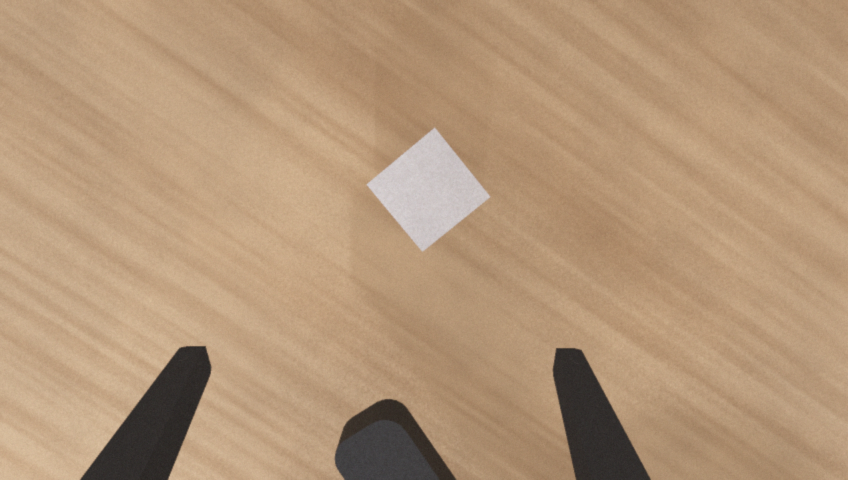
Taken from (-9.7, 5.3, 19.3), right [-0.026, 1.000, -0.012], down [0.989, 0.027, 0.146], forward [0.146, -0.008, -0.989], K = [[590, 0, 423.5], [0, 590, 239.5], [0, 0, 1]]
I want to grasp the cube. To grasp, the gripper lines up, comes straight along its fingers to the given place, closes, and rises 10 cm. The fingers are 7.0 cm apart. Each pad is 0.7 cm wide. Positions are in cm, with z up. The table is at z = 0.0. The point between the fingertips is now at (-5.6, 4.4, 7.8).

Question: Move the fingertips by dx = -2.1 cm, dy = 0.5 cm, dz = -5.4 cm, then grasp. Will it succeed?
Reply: No.

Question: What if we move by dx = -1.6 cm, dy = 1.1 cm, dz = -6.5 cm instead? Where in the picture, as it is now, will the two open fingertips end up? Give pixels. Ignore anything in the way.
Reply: (322, 237) and (550, 237)

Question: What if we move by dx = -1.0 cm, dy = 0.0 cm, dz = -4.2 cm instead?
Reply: (265, 267) and (524, 268)
